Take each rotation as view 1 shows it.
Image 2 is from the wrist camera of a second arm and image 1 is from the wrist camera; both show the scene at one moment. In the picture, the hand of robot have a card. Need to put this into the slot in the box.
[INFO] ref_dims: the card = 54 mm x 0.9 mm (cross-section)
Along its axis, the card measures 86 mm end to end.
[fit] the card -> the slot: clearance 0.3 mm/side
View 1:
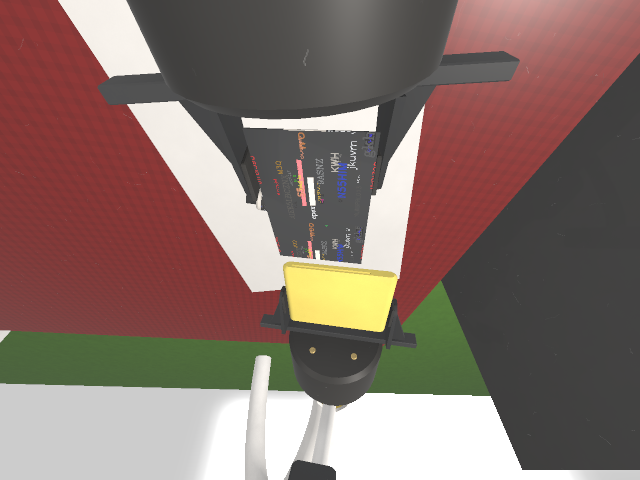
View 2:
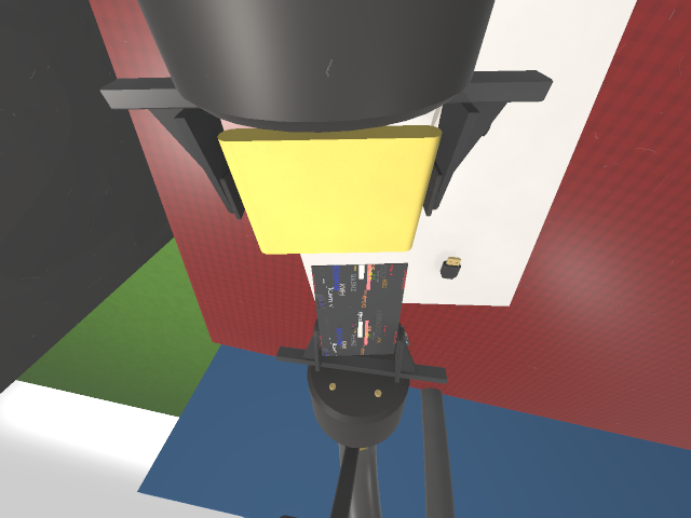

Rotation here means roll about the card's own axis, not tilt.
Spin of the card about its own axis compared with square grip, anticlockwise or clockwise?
Clockwise

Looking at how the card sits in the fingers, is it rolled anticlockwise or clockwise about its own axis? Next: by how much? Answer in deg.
Clockwise, 10 deg
